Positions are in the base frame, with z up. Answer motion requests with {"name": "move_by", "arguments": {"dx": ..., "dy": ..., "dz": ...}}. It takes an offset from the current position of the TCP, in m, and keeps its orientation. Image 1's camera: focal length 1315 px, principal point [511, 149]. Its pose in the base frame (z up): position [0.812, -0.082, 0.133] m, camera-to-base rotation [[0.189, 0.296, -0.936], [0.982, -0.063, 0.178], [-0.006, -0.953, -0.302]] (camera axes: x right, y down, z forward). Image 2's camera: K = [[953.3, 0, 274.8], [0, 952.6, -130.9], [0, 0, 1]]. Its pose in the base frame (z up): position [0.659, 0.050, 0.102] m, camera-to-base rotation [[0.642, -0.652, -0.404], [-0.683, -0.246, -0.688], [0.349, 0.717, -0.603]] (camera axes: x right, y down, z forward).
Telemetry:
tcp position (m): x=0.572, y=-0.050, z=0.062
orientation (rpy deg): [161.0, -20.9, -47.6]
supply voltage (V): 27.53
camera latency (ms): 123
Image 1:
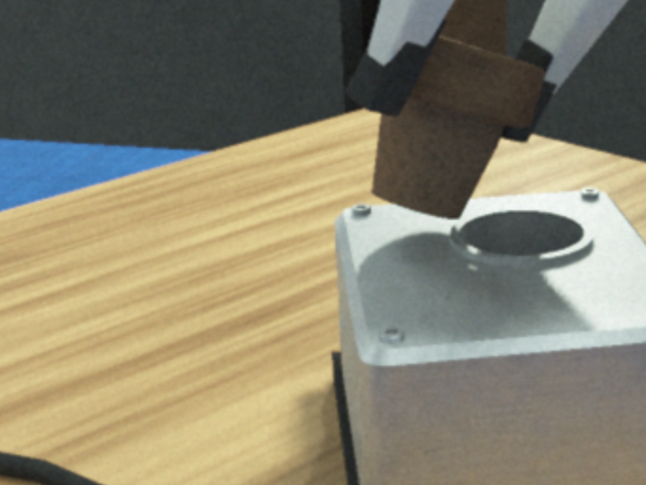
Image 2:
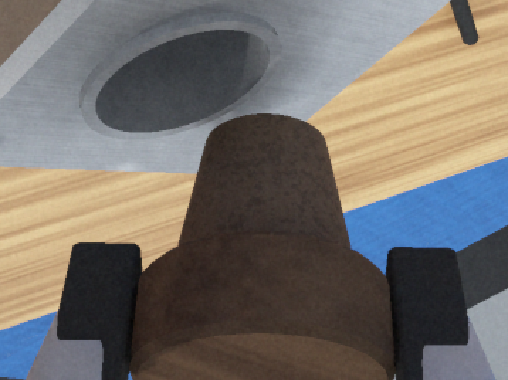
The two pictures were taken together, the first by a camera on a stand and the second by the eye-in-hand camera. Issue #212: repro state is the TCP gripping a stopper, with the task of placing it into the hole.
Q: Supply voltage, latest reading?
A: 27.53 V

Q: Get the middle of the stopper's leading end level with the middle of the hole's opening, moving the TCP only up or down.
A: {"name": "move_by", "arguments": {"dx": 0.000, "dy": 0.000, "dz": -0.005}}
